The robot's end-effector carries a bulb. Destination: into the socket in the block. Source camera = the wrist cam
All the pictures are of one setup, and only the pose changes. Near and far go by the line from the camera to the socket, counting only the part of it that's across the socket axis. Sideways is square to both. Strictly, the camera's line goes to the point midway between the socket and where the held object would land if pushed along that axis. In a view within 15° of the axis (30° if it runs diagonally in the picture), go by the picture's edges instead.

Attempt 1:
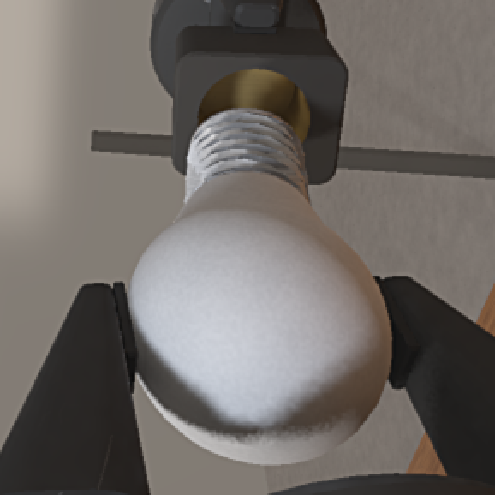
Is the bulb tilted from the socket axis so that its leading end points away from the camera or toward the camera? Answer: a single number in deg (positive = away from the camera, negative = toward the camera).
-10
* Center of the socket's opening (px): (252, 119)

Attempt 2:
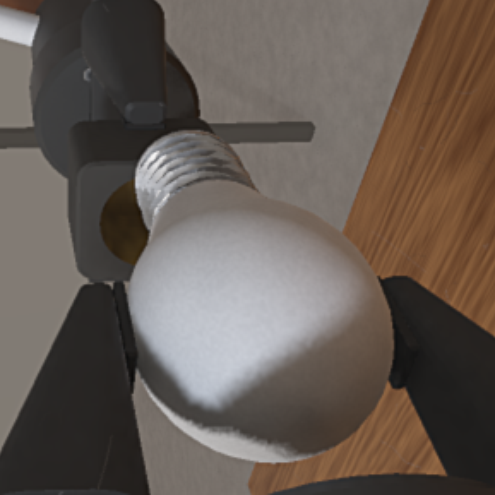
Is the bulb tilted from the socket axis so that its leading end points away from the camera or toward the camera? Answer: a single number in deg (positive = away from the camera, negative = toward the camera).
-1
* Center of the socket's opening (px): (152, 222)

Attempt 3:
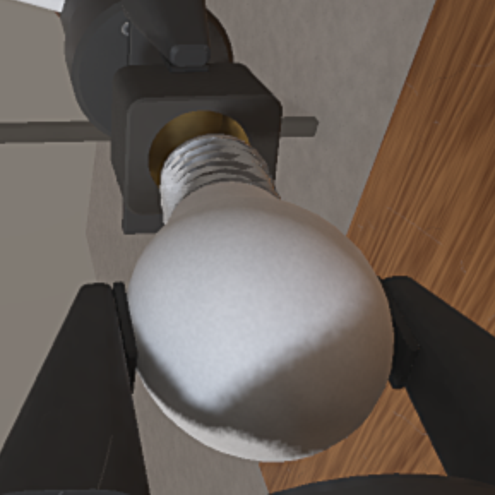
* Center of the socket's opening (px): (198, 157)

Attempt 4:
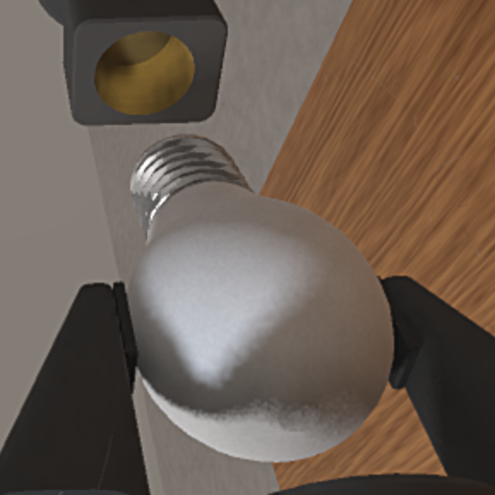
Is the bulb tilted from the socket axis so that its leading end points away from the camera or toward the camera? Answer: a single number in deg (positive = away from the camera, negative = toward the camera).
13
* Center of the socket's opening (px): (144, 74)

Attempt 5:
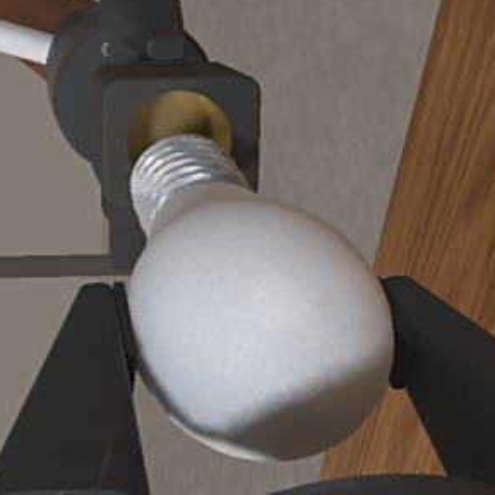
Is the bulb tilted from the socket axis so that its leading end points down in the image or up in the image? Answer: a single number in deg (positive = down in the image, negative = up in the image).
-11
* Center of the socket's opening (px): (178, 142)
